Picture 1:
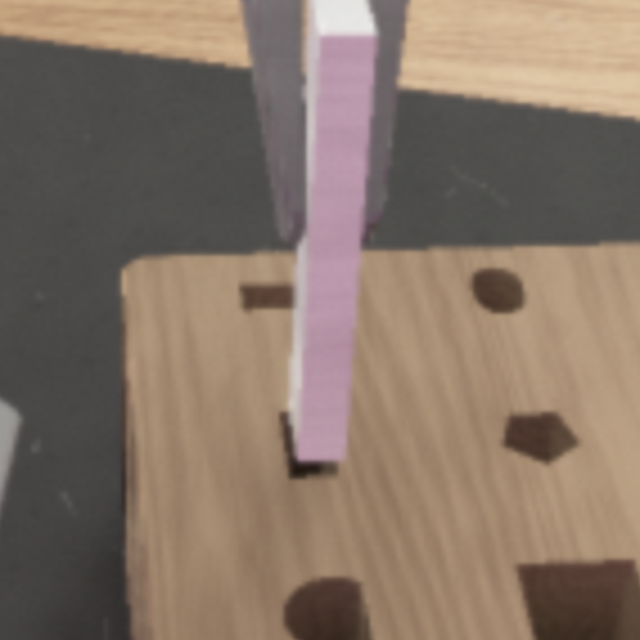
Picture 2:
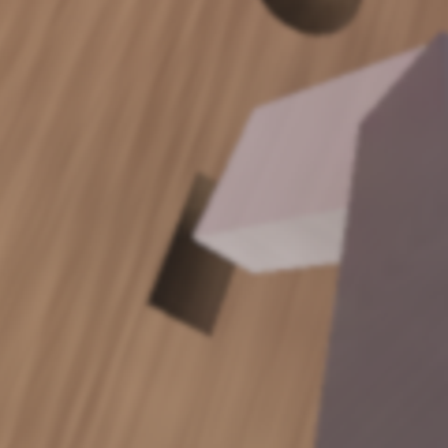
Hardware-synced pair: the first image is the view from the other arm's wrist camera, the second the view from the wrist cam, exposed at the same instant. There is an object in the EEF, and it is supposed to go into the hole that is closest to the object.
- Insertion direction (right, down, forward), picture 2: [-0.48, 0.35, 0.80]
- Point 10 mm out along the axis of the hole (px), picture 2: [243, 235]
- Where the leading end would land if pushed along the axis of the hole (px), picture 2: [220, 205]
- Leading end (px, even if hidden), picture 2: [251, 189]
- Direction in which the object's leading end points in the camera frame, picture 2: [-0.44, 0.23, 0.87]

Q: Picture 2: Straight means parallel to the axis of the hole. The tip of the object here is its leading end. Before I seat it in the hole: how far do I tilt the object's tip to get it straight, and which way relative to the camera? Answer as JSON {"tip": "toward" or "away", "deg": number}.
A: {"tip": "toward", "deg": 6}

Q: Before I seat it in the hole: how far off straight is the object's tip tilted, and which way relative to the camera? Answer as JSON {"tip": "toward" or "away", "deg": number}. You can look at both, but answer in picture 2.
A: {"tip": "away", "deg": 6}
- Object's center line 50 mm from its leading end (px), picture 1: [332, 174]

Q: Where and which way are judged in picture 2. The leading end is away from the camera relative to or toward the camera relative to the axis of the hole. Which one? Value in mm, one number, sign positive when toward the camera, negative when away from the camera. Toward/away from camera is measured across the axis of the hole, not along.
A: -4.7

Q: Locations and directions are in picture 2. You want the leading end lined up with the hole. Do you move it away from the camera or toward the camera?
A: Toward
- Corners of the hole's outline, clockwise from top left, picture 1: [278, 411], [327, 410], [339, 476], [289, 478]

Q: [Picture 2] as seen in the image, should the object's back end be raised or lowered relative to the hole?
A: it should be raised.

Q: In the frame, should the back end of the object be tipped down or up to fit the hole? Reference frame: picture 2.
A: up
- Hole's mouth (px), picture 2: [203, 252]
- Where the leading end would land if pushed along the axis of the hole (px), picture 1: [313, 467]
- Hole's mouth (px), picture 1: [308, 443]
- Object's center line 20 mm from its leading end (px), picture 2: [335, 169]
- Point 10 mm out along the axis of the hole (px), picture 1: [312, 402]
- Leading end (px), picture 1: [316, 435]
